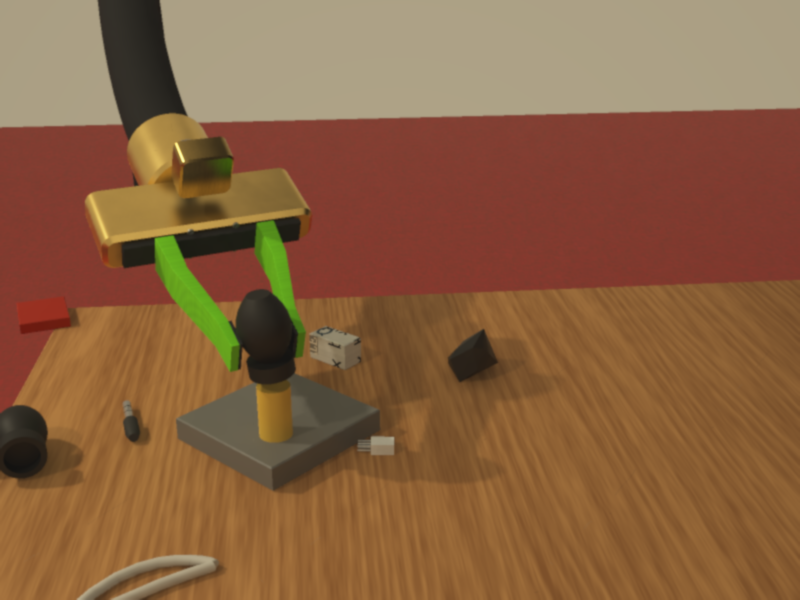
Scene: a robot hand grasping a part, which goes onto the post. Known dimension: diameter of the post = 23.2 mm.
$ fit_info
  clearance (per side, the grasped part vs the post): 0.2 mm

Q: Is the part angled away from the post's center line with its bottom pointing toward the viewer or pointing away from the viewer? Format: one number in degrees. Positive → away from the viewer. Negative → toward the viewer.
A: 2
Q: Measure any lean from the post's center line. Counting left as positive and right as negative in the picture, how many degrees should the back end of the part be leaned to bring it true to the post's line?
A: -7°
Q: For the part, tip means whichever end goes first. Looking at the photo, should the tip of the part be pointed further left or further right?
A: It should be pointed further left.
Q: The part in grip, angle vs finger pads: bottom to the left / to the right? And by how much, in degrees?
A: 7° right
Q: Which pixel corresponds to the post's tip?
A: (273, 385)
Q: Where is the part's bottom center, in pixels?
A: (272, 372)
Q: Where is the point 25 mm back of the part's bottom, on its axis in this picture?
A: (266, 340)
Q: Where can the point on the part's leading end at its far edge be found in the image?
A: (271, 361)
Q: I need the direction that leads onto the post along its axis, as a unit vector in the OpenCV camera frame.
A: [0.00, 0.92, 0.39]
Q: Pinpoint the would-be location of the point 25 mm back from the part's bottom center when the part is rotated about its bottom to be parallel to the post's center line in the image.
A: (270, 339)
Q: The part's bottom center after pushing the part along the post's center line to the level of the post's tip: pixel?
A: (273, 385)
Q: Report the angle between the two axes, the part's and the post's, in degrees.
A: 7
